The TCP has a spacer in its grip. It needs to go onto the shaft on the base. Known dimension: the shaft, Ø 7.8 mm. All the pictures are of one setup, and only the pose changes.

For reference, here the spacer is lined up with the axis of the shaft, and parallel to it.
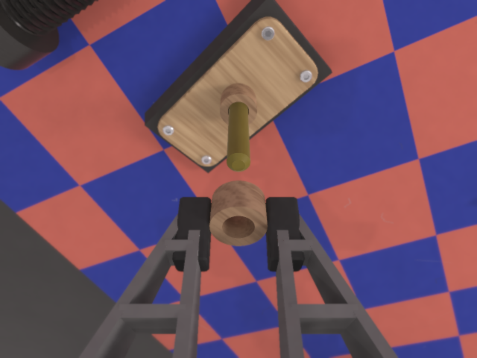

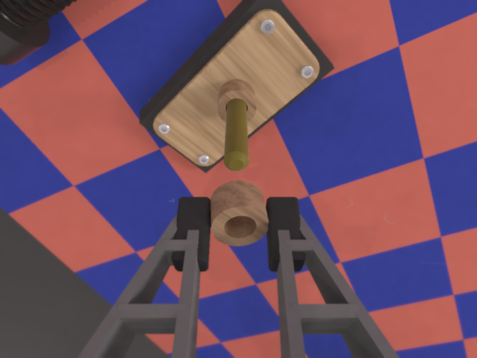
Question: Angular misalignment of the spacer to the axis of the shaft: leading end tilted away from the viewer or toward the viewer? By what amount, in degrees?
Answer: 0°

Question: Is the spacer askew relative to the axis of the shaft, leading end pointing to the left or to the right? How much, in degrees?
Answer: 5° left

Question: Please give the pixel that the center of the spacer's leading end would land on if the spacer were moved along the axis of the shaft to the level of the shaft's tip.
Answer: [237, 174]

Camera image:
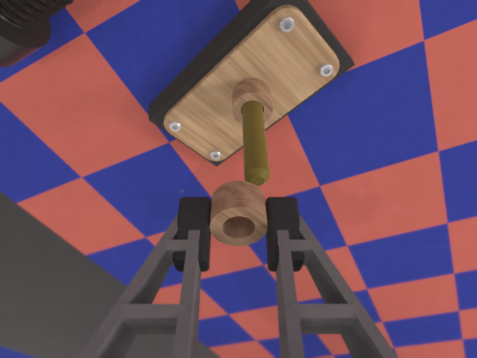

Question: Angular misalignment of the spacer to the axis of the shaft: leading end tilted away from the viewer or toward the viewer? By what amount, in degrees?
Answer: 7° away

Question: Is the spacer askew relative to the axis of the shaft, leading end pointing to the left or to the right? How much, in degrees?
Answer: 0°

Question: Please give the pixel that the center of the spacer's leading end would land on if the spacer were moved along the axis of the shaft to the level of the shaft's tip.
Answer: [237, 181]

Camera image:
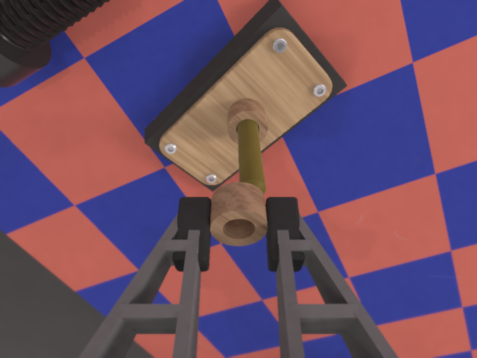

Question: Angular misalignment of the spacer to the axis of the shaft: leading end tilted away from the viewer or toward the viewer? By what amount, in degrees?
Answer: 5° toward

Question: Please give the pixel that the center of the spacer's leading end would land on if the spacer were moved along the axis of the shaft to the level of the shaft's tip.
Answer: [237, 193]
